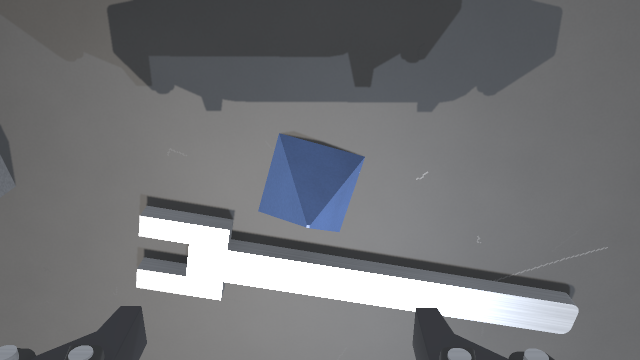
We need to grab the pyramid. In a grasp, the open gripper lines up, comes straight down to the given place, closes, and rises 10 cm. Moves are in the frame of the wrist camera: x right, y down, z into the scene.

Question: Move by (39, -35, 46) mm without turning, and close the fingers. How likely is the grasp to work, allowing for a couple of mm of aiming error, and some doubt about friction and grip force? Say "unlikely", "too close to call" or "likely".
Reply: unlikely

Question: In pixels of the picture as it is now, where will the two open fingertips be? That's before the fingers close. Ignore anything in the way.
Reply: (313, 179) and (509, 181)
